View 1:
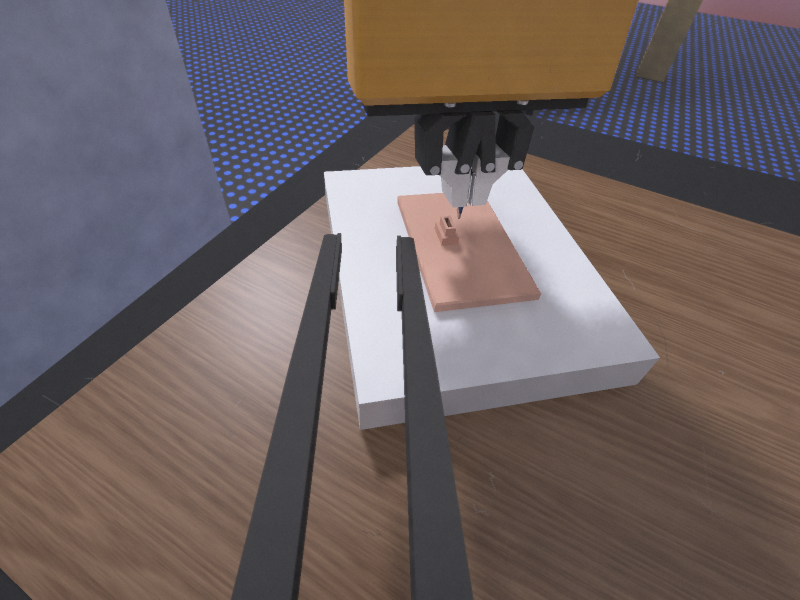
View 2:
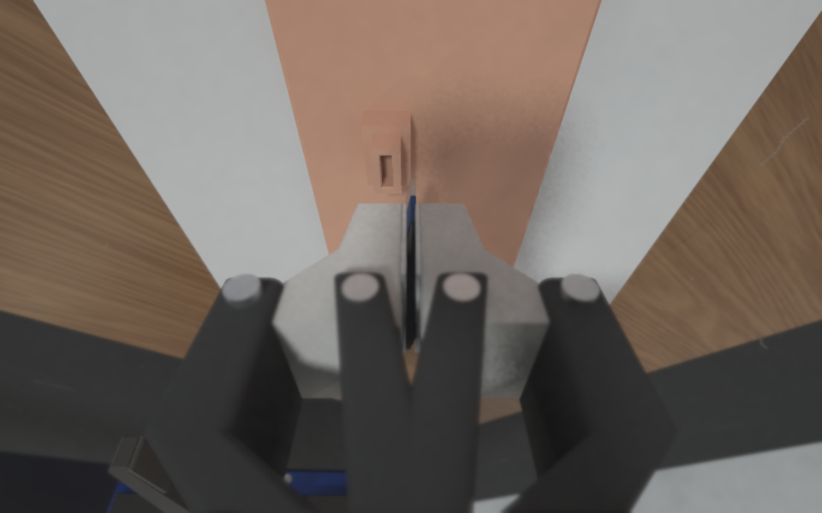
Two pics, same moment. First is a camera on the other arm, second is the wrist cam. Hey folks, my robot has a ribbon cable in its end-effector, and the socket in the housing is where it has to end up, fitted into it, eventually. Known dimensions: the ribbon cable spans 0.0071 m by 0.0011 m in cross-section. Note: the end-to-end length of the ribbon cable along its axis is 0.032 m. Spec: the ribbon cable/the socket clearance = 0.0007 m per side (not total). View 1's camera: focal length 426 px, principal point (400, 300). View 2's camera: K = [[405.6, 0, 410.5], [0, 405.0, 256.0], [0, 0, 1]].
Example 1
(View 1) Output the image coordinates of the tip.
(458, 214)

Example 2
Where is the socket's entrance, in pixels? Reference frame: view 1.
(448, 222)

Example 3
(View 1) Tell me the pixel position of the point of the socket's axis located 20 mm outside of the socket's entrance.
(453, 192)

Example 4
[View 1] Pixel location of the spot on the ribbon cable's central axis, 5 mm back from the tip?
(460, 208)

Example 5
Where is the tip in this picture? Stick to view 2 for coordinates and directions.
(410, 190)

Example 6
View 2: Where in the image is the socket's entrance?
(386, 172)

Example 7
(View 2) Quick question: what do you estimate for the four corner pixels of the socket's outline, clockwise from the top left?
(379, 156), (391, 156), (393, 187), (382, 187)

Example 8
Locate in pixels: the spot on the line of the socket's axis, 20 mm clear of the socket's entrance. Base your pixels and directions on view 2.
(382, 244)

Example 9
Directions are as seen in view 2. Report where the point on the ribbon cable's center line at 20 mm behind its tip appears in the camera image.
(410, 278)

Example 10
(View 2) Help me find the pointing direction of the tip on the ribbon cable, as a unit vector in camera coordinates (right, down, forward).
[0.00, -0.88, 0.48]

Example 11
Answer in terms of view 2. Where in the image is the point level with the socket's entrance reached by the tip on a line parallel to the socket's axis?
(410, 173)

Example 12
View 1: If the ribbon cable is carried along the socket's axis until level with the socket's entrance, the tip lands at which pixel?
(456, 221)

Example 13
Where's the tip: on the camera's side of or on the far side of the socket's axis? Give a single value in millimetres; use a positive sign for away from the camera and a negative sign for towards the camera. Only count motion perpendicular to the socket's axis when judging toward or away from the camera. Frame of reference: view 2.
0.1

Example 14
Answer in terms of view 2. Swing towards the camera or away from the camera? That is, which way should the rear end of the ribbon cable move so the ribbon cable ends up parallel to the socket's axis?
towards

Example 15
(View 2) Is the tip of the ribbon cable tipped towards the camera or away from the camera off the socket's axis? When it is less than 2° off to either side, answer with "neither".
towards

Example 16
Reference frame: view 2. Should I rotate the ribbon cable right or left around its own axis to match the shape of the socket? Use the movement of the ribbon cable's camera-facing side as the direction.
left

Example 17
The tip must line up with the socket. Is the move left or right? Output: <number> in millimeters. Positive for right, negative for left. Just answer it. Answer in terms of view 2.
-5.0

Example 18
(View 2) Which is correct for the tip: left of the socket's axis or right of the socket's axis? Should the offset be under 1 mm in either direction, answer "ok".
right

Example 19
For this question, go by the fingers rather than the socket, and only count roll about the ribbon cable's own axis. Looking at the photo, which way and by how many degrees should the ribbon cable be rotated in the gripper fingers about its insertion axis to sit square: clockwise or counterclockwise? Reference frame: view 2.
counterclockwise, 9°

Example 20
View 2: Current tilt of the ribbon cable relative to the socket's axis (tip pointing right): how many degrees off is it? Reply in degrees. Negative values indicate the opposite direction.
-1
